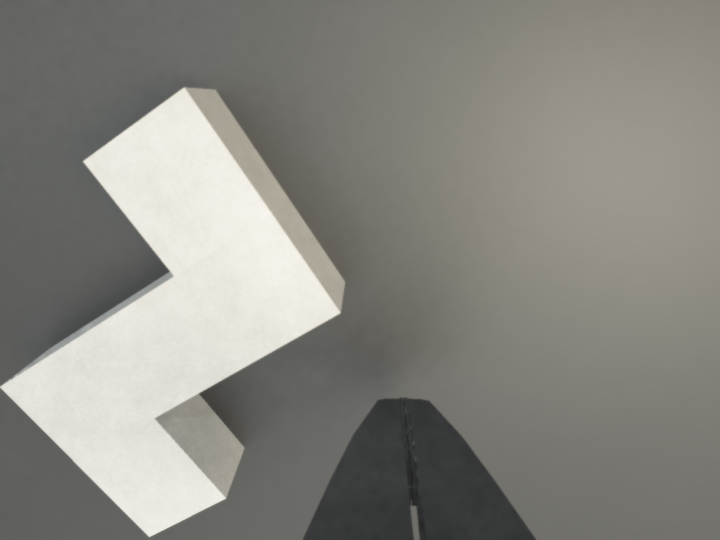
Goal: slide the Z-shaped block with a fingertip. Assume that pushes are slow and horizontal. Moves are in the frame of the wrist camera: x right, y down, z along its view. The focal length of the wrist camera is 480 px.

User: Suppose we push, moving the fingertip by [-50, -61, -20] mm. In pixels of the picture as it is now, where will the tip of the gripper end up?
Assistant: [206, 177]

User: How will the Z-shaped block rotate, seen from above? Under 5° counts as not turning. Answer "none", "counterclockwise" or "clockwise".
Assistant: counterclockwise

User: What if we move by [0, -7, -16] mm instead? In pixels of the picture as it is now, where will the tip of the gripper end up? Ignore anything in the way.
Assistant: [408, 396]

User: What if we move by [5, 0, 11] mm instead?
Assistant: [415, 395]

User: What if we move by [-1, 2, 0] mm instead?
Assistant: [397, 413]
